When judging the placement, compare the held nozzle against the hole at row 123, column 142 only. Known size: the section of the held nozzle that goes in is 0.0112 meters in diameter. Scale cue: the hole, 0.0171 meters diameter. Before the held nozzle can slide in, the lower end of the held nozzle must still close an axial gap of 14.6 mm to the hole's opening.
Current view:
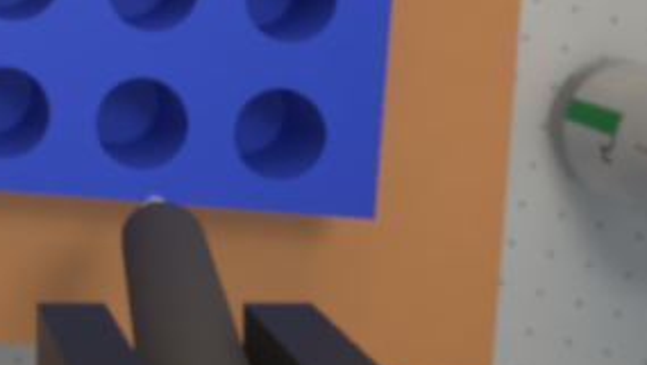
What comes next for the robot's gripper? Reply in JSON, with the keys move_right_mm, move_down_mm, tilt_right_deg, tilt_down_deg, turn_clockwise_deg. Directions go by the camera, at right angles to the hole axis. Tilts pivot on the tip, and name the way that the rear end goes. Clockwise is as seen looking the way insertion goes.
{"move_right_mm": 1.9, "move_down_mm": -10.1, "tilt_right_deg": 12, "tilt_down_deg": -1, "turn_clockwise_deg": 0}
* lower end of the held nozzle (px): (154, 201)
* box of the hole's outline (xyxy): [95, 77, 188, 169]
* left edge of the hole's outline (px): (95, 123)
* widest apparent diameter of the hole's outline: 93 px
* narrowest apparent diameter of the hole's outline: 92 px
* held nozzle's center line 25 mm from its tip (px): (165, 251)
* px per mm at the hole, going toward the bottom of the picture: 5.4
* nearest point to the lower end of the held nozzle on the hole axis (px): (164, 143)
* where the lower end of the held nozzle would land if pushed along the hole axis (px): (131, 178)
